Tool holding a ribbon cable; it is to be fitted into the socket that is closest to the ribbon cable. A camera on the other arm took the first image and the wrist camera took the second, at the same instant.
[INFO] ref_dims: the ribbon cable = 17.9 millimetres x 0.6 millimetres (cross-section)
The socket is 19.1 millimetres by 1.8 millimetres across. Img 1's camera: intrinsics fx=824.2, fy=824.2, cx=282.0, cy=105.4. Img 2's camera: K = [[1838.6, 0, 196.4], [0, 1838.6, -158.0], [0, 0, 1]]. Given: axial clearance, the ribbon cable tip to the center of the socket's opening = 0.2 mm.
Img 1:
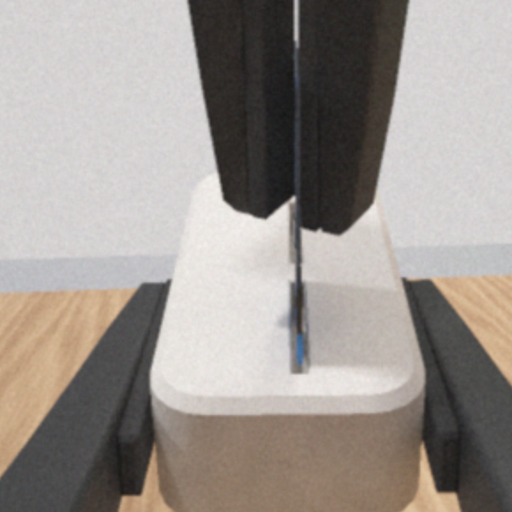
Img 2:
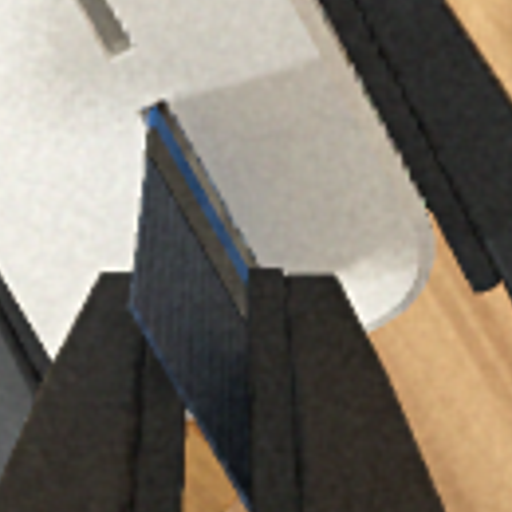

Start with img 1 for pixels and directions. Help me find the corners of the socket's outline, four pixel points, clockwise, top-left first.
[290, 280], [303, 280], [308, 372], [292, 372]
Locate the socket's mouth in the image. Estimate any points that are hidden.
[298, 322]
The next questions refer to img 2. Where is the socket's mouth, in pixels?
[213, 214]
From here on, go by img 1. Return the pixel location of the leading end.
[298, 318]
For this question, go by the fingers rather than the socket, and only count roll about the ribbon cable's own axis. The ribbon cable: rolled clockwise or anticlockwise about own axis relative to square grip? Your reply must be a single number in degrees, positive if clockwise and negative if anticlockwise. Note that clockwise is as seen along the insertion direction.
-28
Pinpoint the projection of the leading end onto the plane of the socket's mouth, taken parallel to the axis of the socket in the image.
[298, 320]
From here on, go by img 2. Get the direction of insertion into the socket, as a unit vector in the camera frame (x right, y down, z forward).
[0.01, -0.20, 0.98]
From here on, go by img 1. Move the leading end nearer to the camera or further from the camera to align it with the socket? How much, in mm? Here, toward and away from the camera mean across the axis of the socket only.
Nearer, 1 mm
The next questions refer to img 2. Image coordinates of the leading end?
[209, 209]
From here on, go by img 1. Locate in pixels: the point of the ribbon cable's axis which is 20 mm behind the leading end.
[297, 167]
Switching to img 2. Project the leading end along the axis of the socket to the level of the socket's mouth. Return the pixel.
[209, 208]
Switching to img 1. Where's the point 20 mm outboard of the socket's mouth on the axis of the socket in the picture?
[297, 171]
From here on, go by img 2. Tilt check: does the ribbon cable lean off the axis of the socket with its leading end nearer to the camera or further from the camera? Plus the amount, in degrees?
0°
